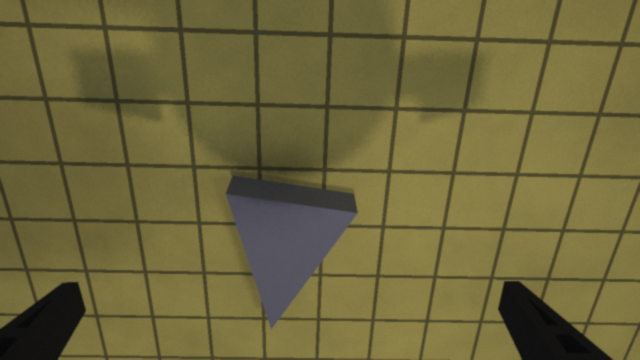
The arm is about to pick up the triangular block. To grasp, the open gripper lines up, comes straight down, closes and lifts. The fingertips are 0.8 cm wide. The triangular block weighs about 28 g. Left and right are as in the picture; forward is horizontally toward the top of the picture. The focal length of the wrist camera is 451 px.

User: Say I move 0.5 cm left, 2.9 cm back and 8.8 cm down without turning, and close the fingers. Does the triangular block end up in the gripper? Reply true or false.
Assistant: true
